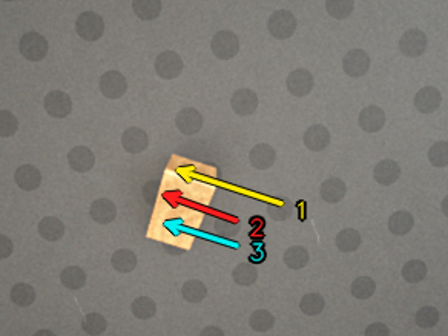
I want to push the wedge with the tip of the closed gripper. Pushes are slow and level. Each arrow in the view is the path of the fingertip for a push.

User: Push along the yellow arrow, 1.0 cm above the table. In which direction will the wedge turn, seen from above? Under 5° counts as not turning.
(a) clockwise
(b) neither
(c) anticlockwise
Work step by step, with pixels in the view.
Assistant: The push goes from (281, 203) to (179, 170).
In the view, it goes mostly left.
The center of mass is at (183, 196).
The push's line passes above the center of mass.
Pushing left, above the center of mass, turns it counterclockwise.
Answer: c
